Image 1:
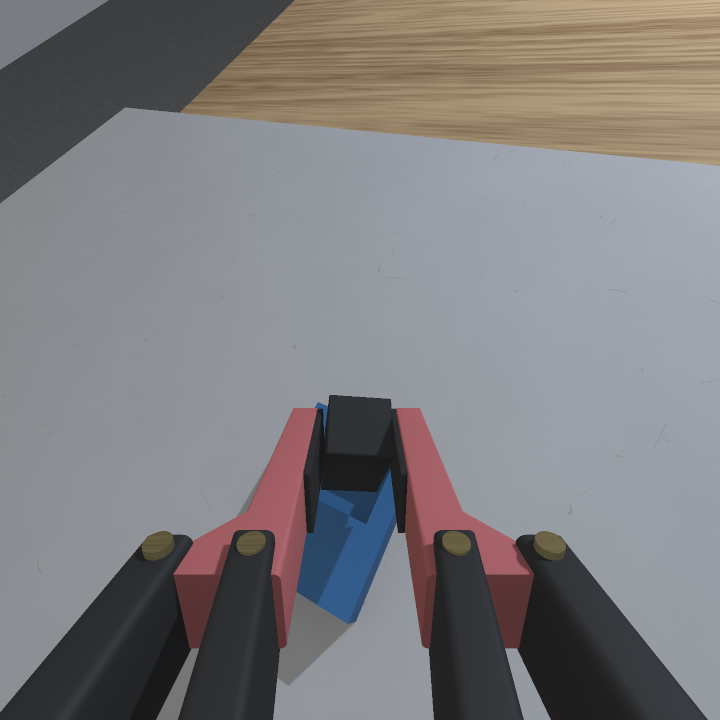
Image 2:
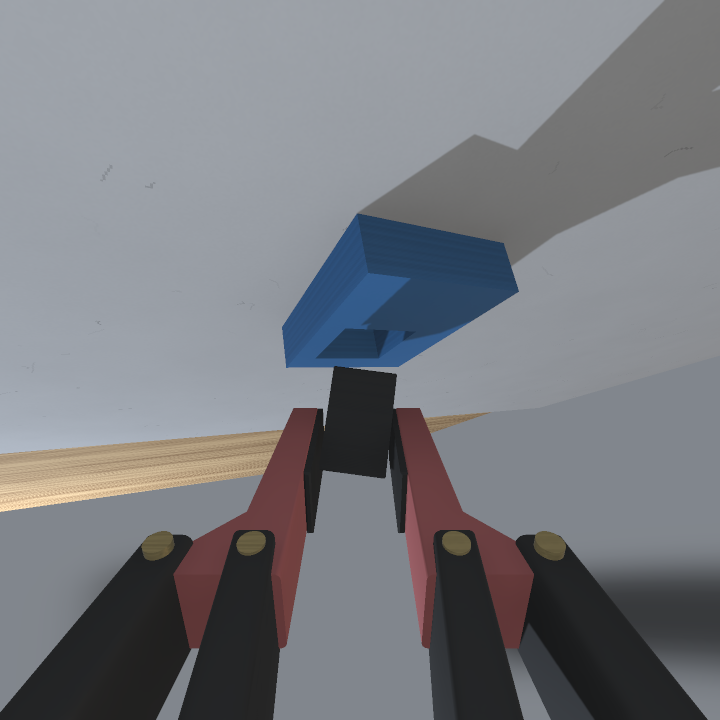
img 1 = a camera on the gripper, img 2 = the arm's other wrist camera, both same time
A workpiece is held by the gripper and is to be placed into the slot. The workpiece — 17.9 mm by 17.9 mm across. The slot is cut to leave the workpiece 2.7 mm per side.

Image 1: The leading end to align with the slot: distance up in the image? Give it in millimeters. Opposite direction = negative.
-1.7
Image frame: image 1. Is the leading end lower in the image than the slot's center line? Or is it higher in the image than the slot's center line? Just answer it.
Higher
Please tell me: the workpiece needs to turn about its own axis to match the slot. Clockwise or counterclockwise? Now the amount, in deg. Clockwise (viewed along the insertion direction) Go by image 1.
27 degrees clockwise
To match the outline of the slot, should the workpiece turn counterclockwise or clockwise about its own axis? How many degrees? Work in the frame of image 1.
27 degrees clockwise
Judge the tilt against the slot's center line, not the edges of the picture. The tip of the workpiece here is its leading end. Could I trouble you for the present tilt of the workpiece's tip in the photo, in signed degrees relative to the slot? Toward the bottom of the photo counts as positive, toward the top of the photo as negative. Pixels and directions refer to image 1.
+5°
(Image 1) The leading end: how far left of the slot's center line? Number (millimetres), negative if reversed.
-1.1
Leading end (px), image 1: [349, 464]
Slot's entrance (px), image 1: [350, 476]
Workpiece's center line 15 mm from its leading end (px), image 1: [354, 445]
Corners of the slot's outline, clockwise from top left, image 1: [337, 435], [394, 459], [366, 524], [306, 493]
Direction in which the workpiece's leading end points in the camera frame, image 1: [-0.13, 0.60, 0.79]
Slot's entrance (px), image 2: [363, 345]
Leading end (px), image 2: [365, 375]
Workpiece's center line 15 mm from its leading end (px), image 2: [358, 425]
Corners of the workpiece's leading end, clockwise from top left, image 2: [333, 365], [397, 373], [392, 383], [337, 376]
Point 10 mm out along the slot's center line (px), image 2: [369, 376]
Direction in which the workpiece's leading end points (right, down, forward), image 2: [0.13, -0.97, 0.22]
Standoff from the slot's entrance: 9.0 mm
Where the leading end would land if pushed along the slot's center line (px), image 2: [360, 347]
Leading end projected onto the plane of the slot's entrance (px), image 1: [354, 471]
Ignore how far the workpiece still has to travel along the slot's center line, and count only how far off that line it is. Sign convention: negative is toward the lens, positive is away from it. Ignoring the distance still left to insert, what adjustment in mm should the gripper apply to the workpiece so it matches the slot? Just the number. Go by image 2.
-1.6
